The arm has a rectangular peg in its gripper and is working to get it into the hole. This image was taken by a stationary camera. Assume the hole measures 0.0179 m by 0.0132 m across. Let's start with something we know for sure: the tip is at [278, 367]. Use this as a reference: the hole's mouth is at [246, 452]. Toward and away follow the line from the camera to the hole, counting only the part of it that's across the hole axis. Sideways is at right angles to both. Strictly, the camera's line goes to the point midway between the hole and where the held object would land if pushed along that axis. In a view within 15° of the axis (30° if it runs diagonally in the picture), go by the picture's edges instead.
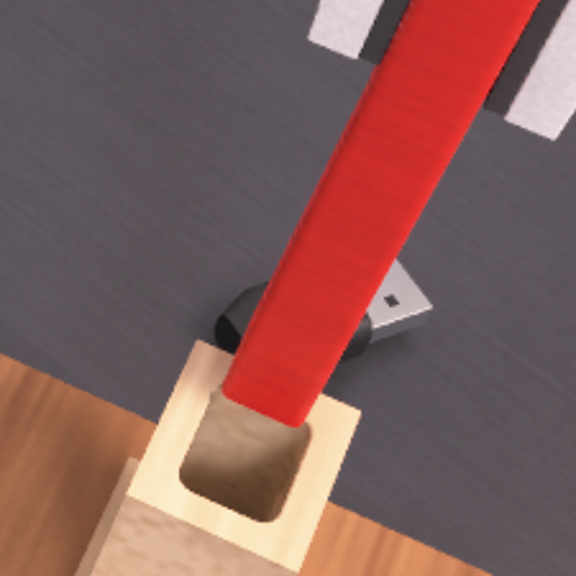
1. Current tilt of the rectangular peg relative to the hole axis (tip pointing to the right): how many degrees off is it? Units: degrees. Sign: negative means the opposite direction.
-1

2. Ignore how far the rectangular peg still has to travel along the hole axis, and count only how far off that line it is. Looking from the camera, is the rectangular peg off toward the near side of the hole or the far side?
Far side

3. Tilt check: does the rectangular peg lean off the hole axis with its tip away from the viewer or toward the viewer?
away

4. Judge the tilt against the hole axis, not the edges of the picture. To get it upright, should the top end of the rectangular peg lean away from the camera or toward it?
away

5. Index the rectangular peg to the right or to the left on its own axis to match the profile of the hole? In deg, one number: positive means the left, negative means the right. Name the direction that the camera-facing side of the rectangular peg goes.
0

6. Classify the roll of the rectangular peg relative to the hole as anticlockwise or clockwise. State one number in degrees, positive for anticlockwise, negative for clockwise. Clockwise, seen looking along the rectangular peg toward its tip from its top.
0

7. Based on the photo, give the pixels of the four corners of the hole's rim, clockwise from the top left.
[219, 379], [317, 422], [274, 528], [173, 482]

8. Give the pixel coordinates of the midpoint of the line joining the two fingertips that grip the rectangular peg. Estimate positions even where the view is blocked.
[445, 50]

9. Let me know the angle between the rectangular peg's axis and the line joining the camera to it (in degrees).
38

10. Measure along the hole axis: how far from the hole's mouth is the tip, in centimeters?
0.22 cm

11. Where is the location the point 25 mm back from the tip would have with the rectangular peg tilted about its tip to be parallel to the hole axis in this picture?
[337, 247]

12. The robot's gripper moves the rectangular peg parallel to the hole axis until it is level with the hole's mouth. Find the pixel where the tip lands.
[273, 377]
